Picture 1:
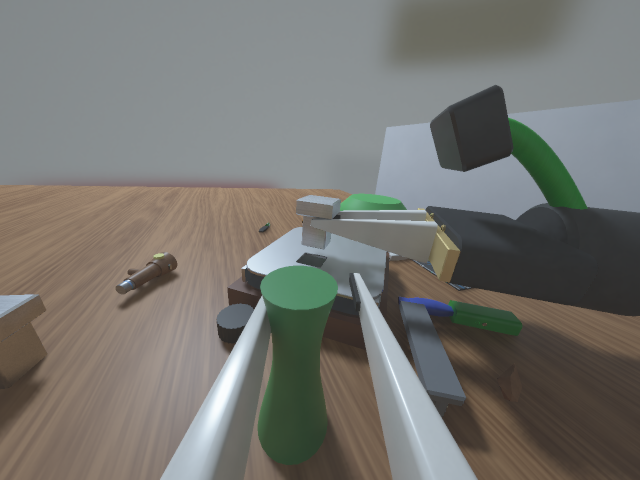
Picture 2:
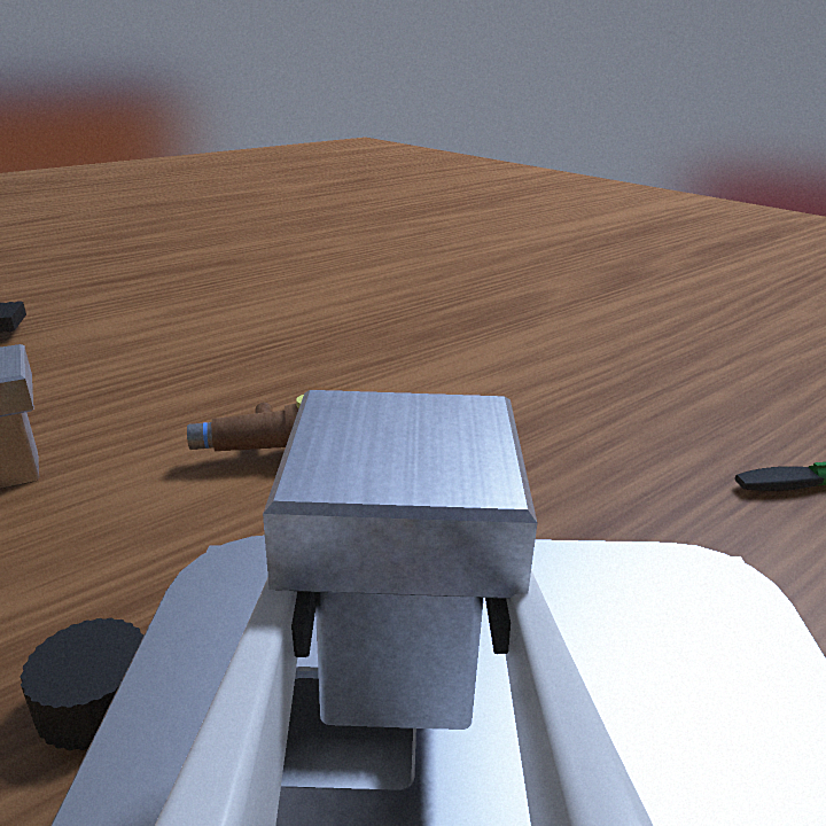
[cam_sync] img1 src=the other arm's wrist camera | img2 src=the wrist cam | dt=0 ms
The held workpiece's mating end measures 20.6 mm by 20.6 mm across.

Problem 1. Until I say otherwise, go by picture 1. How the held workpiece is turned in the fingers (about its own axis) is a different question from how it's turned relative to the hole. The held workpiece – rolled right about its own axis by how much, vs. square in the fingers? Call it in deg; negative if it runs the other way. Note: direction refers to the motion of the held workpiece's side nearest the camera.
-2

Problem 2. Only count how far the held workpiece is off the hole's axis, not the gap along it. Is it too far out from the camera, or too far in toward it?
Too far out from the camera, 8.0 mm.

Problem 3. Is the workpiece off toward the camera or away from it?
away

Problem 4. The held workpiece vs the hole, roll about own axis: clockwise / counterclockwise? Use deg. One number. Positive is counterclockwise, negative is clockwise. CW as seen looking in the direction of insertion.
1

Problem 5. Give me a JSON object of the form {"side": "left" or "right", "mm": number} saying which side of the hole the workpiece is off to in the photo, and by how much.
{"side": "right", "mm": 2.6}

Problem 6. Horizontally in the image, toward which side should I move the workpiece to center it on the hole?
The left.

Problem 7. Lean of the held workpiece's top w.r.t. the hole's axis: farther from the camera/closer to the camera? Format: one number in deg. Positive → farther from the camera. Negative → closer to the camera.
1

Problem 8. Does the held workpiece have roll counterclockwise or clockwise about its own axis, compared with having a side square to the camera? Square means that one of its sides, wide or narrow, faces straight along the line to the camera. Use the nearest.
Clockwise
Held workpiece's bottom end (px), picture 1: x=316, y=243
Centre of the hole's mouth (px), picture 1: x=312, y=259
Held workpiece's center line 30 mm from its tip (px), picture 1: x=319, y=209
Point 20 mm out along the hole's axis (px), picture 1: x=313, y=237
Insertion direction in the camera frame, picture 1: [-0.08, 0.93, 0.37]
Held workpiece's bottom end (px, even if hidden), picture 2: x=398, y=670
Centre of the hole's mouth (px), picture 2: x=345, y=723
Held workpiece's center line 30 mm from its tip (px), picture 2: x=402, y=500
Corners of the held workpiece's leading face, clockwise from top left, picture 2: x=338, y=619, x=462, y=623, x=468, y=729, x=322, y=724
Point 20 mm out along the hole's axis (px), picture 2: x=339, y=626
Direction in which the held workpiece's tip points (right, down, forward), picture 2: [-0.03, 0.88, 0.47]
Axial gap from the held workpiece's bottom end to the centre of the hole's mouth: 11.7 mm
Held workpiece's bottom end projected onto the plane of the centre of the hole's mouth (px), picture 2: x=399, y=724
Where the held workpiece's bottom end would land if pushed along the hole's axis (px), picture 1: x=315, y=255
